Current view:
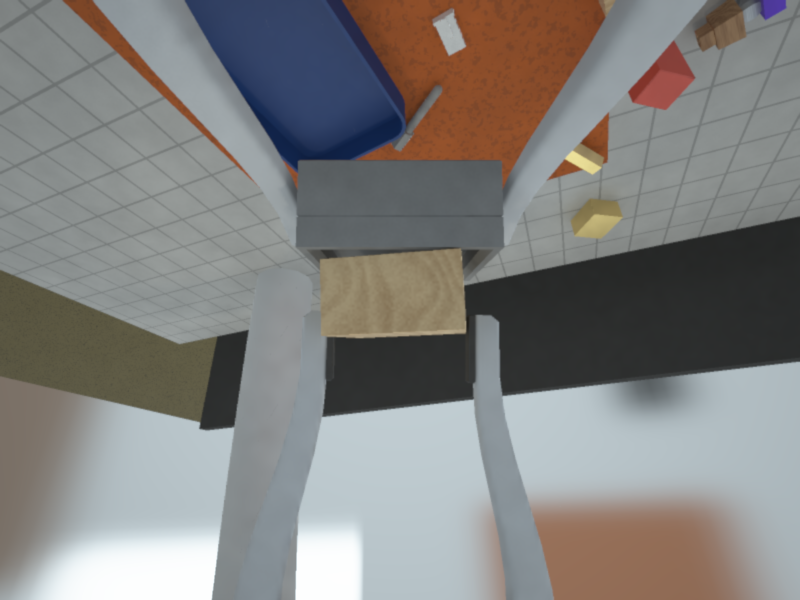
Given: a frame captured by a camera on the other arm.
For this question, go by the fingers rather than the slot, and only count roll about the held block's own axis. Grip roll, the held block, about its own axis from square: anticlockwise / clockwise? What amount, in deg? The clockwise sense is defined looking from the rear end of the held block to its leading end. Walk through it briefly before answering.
Across its leading end, its midline runs from [341, 271] to [462, 262]
Square in the fingers, that would run from [338, 268] to [460, 265]
So it's rolled about 13° anticlockwise
Final answer: anticlockwise, 13°

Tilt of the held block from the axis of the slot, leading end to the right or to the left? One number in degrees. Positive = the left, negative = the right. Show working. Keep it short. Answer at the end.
Leading end at [400, 266]
20 mm back along its center line: [402, 331]
If it were straight, that would be at [400, 331]
The difference has a component of 2.6 px to the right
At about 3.29 px/mm, that's 2.6 / 3.29 = 0.8 mm
Its rear end leans asin(0.8 / 20) = 2° that way, so its leading end points to the left
Final answer: 2

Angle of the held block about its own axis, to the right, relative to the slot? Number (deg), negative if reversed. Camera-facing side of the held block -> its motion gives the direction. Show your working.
Across its leading end, its midline runs from [341, 271] to [462, 262]
Matched to the slot, that would run from [338, 269] to [461, 264]
So it's rolled about 10° to the left
Final answer: -10

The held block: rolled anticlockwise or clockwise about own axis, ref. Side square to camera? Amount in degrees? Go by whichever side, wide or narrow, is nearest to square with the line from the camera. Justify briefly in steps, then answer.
Across its leading end, its midline runs from [341, 271] to [462, 262]
Square to the camera, that would run from [339, 269] to [461, 264]
So it's rolled about 9° anticlockwise
Final answer: anticlockwise, 9°

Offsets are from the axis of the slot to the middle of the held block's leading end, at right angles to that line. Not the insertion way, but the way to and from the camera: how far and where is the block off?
6.0 mm too close to the camera
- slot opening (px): [399, 267]
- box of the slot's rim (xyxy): [315, 251, 484, 279]
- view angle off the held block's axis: 79°
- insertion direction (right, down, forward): [0.00, -0.99, 0.11]
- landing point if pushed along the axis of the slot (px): [400, 263]
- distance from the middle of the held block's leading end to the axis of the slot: 6.0 mm
